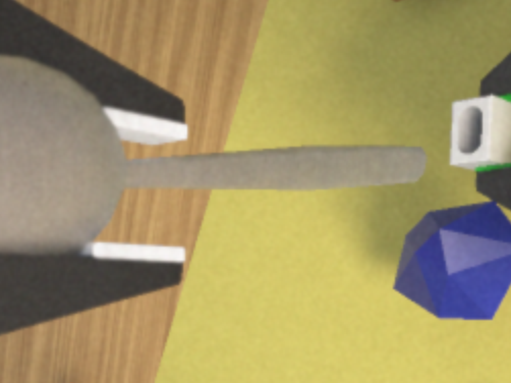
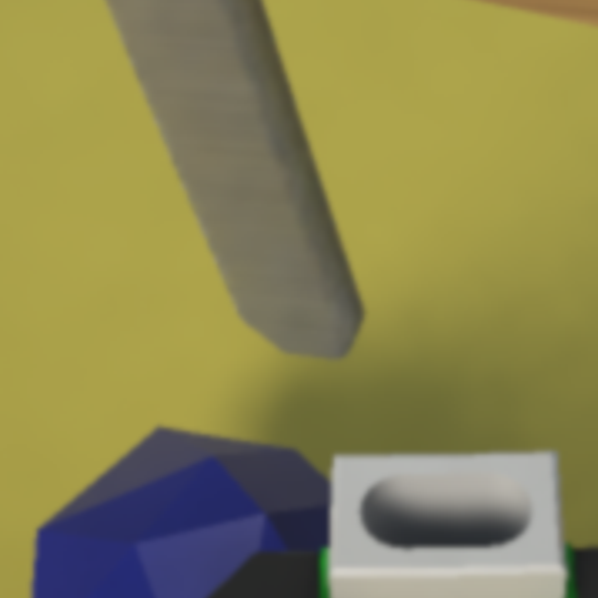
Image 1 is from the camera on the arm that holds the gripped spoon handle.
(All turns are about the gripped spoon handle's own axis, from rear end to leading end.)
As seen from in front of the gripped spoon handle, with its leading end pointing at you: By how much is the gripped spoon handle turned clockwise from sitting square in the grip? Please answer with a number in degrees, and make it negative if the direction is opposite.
-13
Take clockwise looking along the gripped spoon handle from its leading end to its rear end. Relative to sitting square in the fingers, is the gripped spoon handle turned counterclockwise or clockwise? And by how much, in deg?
13° counterclockwise
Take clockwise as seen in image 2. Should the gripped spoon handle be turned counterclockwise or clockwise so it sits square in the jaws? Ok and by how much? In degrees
13° counterclockwise
